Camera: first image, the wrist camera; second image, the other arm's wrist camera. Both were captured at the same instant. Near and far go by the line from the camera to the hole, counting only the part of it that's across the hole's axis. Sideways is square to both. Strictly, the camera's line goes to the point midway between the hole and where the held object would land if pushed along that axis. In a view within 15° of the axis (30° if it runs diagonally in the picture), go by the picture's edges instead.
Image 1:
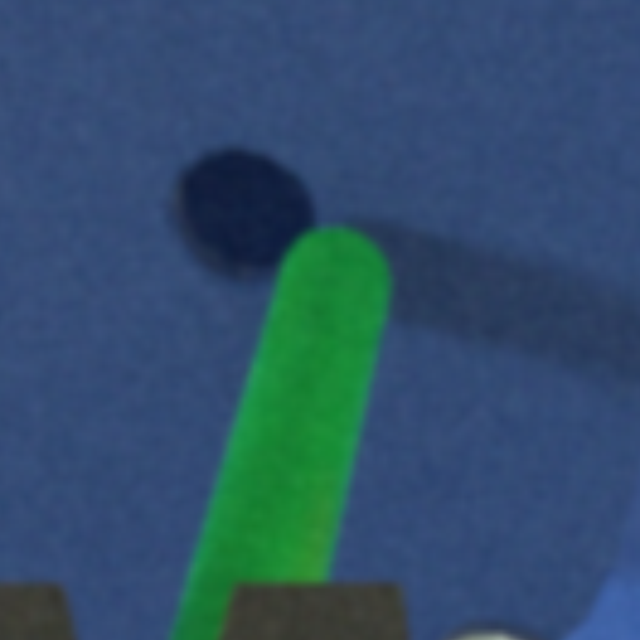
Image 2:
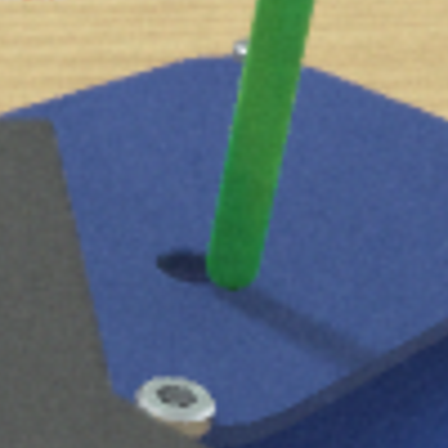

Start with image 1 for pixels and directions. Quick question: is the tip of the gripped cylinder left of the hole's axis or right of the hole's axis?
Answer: Right
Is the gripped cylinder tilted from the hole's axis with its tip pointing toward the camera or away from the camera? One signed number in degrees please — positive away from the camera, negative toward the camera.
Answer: 0
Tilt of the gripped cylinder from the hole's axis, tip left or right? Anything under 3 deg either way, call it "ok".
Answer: ok
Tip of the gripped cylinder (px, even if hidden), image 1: (342, 259)
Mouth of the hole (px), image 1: (244, 222)
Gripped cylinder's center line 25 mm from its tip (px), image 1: (271, 529)
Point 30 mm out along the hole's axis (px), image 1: (128, 555)
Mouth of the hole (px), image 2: (193, 266)
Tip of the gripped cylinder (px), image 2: (228, 286)
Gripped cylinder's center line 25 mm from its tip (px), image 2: (275, 49)
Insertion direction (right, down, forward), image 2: [-0.12, 0.87, 0.48]
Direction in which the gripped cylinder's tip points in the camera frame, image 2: [-0.12, 0.87, 0.48]
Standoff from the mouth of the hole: 0 mm
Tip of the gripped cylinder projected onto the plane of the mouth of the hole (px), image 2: (228, 288)
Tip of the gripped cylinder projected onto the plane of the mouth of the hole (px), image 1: (342, 257)
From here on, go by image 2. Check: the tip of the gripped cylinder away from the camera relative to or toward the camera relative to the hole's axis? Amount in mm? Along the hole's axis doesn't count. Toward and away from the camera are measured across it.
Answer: Toward, 3 mm
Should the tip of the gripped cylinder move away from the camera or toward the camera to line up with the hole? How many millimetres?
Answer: Away, 3 mm
